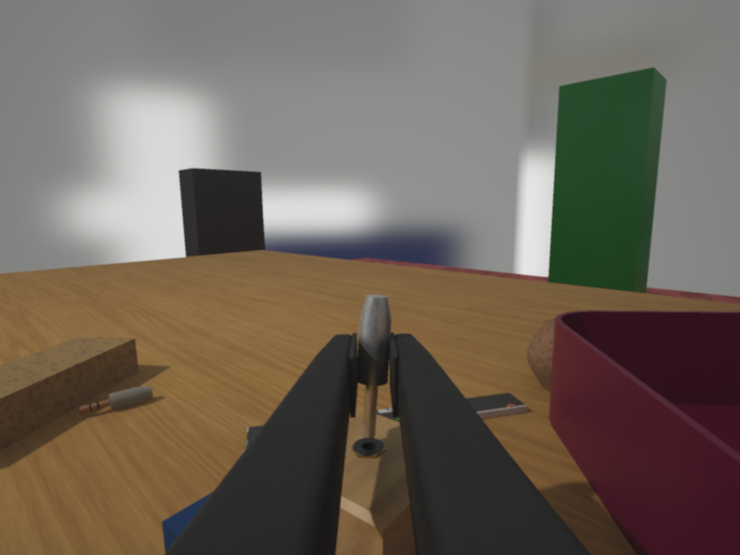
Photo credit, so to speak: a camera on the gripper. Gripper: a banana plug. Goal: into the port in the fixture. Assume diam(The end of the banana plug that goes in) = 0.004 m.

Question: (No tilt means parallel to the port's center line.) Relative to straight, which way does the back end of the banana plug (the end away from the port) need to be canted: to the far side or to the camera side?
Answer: Camera side

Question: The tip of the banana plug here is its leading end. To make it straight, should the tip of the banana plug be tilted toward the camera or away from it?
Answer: The tip should be tilted 5° away from the camera.

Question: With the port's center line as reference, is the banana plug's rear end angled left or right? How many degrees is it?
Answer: 4° right

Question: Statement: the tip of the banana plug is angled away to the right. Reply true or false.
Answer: false

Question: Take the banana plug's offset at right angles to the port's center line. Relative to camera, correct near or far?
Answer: Near

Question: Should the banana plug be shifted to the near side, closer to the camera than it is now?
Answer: Yes

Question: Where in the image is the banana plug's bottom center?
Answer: (368, 437)

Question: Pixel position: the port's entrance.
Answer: (368, 446)

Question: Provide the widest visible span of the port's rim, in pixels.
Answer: 14

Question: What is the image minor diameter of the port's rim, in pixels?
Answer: 8

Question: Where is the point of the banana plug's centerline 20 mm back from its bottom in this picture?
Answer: (372, 374)

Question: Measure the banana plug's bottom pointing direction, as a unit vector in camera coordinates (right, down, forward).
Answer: [-0.06, 0.99, 0.08]

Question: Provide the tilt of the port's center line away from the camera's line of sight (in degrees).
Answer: 59

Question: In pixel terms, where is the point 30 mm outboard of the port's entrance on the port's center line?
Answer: (367, 352)

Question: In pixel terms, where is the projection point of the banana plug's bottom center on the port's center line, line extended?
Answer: (368, 441)

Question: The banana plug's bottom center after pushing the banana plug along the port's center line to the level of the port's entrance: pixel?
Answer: (368, 441)
